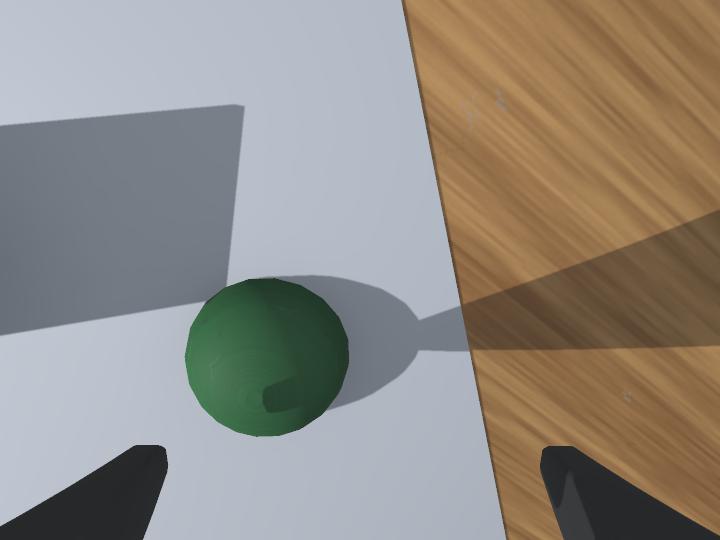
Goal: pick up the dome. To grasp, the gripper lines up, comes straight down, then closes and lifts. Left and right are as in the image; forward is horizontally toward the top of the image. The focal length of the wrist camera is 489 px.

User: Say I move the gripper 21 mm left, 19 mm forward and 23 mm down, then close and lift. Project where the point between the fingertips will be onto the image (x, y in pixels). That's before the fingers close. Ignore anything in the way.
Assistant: (260, 313)

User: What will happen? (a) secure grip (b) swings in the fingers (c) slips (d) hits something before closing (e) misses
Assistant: c

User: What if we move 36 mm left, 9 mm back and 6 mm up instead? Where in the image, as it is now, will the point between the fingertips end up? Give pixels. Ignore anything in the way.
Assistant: (157, 523)

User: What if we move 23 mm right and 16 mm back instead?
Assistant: (469, 524)

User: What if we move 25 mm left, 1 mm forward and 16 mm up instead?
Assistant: (190, 524)

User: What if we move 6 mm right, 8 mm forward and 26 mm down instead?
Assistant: (381, 351)
